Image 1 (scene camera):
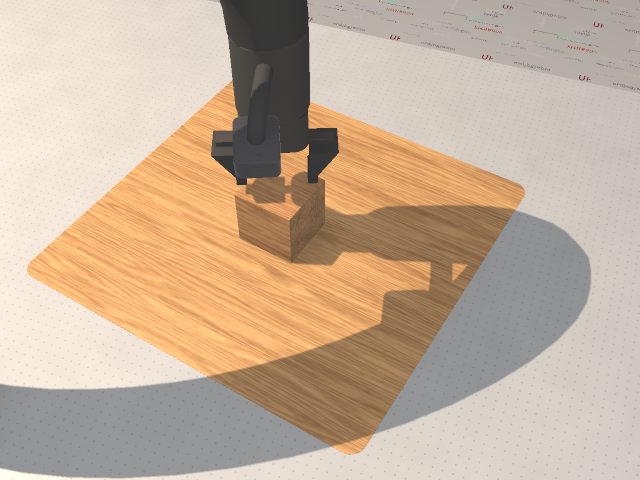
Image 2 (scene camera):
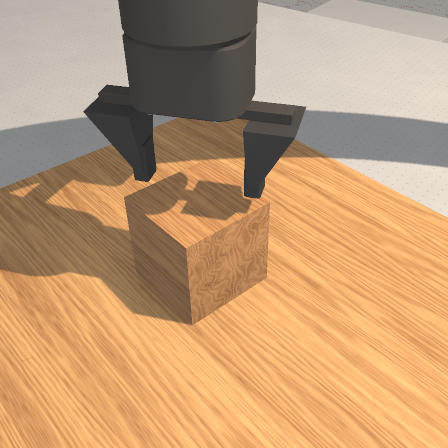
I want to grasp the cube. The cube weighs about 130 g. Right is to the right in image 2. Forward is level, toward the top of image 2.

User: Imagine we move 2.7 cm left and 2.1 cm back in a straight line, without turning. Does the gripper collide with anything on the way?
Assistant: No.
